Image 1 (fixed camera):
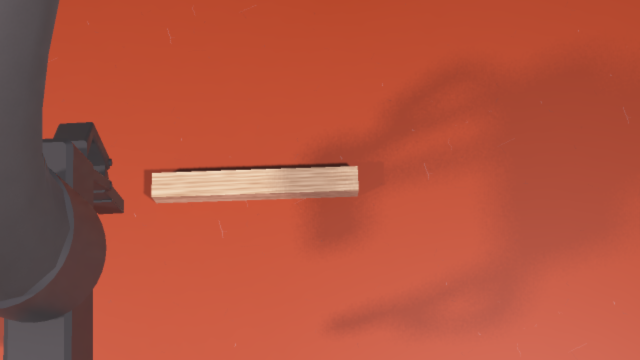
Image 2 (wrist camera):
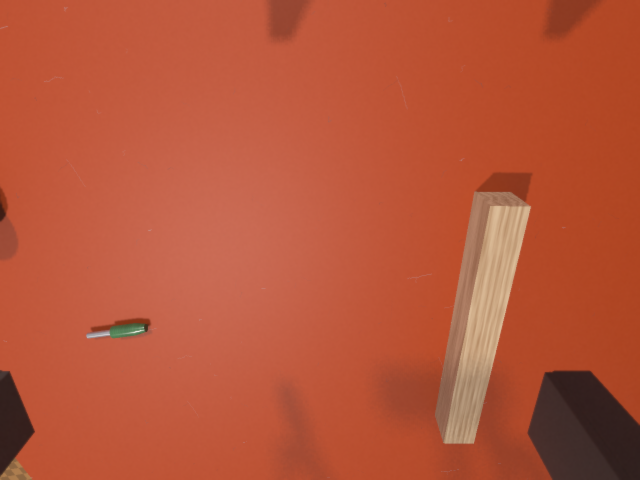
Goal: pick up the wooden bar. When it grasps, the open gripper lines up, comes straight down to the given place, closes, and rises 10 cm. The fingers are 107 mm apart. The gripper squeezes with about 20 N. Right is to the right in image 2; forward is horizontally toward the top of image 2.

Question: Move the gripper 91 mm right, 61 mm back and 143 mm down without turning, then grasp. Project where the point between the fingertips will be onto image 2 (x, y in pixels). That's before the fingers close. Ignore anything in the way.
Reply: (460, 292)

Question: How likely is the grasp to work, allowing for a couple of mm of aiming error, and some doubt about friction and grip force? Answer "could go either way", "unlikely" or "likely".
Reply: likely

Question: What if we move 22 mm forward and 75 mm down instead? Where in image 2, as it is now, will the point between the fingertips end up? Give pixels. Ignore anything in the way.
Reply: (297, 192)

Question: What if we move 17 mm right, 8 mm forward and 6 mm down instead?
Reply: (360, 352)

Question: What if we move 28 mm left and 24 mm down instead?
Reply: (180, 330)
